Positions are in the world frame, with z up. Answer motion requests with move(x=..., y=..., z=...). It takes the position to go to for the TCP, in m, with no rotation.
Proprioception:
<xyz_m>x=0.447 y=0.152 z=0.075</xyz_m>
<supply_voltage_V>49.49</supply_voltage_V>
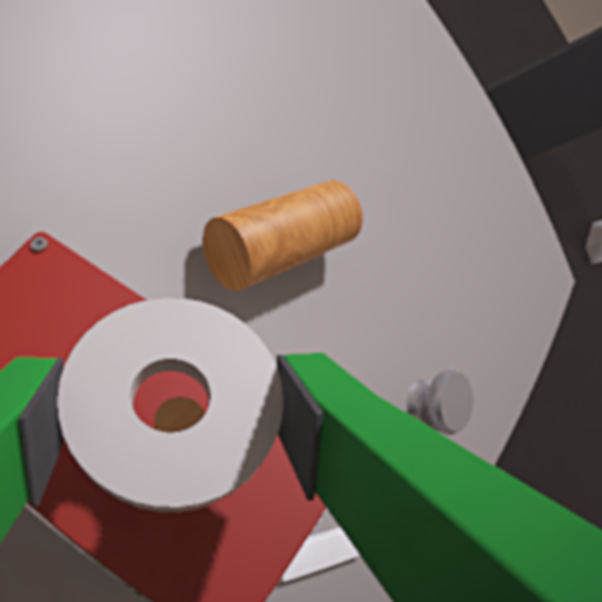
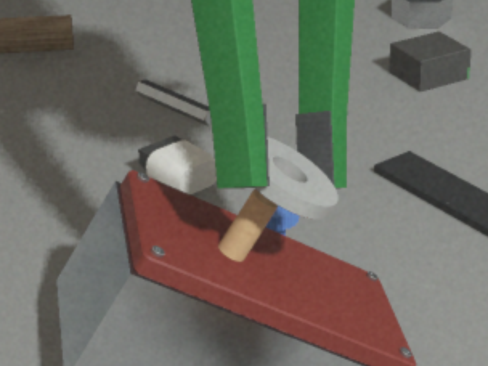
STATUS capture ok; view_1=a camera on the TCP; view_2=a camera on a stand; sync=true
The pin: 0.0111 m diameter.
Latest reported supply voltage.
49.49 V
